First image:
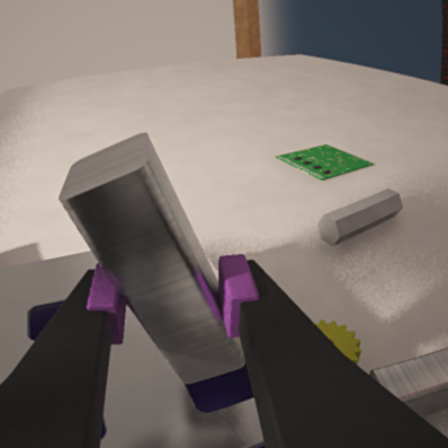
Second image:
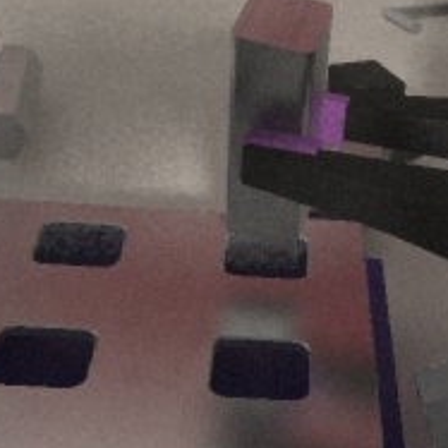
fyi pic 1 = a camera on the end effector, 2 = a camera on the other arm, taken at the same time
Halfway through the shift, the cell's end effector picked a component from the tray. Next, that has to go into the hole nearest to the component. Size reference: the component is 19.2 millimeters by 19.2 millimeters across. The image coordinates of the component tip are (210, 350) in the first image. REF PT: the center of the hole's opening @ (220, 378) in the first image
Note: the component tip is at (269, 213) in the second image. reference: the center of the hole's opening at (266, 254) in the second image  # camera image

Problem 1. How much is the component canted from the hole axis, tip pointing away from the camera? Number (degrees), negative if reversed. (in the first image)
6

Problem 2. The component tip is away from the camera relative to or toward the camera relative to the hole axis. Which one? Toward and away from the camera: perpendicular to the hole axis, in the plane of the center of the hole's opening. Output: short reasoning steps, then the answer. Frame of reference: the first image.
The first image: tip at (210, 350), hole at (220, 378)
The second image: tip at (269, 213), hole at (266, 254)
Let g be the gap along the axis, d the offset away from the first image's camera, and s the offset to the right in the first image
s ≈ -3.0 mm
In the first image it looks 8.3 mm out along the axis: 0.63 g + 0.77 d + 0.01 s = 8.3
In the second image it looks -0.2 mm across the axis (right is positive): -0.94 d + 0.34 s = -0.2
Solving: g = 14.3 mm, d = -0.9 mm
=> Toward

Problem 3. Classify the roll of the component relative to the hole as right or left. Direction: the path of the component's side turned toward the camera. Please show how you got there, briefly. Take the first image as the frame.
Across its tip, its midline runs from (179, 359) to (241, 339)
Matched to the hole, that would run from (180, 366) to (239, 333)
So it's rolled about 15° left
=> Left

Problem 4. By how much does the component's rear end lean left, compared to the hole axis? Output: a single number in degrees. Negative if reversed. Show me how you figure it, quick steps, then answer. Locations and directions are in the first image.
Tip at (210, 350)
50 mm back along its center line: (133, 216)
If it were straight, that would be at (202, 192)
The difference has a component of 68.5 px left
At about 4.53 px/mm, that's 68.5 / 4.53 = 15.1 mm
Its rear end leans asin(15.1 / 50) = 18° that way, so its tip points right
=> 18
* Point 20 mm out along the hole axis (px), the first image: (220, 333)
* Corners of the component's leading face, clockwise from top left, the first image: (177, 336), (236, 316), (248, 365), (181, 386)
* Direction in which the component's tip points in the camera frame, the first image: [0.39, 0.82, 0.42]
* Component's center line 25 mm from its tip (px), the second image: (274, 143)
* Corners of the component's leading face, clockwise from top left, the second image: (245, 178), (315, 196), (294, 249), (221, 230)
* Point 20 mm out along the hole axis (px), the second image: (272, 187)
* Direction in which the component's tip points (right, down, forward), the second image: [-0.09, 0.75, 0.65]
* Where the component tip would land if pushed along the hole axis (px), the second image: (265, 260)
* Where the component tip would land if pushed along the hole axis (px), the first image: (211, 380)

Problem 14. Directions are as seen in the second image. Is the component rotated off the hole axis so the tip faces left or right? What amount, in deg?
0°

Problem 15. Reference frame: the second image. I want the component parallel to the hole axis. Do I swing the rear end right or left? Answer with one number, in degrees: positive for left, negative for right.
0

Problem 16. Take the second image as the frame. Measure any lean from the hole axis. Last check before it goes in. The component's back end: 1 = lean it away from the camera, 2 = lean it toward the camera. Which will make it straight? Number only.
1

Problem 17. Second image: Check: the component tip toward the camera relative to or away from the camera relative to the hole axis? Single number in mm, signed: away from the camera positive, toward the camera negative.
-3.1

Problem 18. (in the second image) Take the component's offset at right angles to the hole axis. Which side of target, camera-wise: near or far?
Near.
